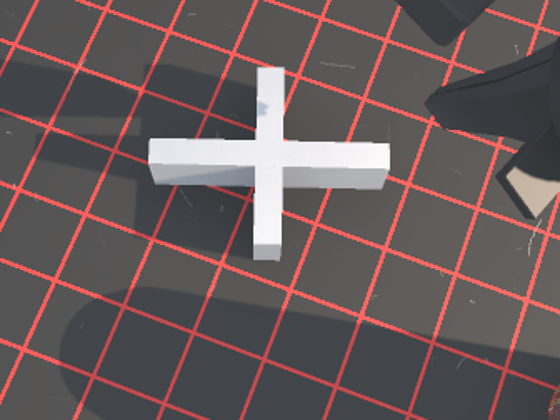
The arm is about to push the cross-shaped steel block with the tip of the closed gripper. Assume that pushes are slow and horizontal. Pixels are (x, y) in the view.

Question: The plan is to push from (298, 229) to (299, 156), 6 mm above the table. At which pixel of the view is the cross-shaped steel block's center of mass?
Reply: (269, 164)

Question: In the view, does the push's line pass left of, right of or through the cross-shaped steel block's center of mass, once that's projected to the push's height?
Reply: Right of it

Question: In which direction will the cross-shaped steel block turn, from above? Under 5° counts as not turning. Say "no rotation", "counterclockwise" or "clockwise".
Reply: counterclockwise
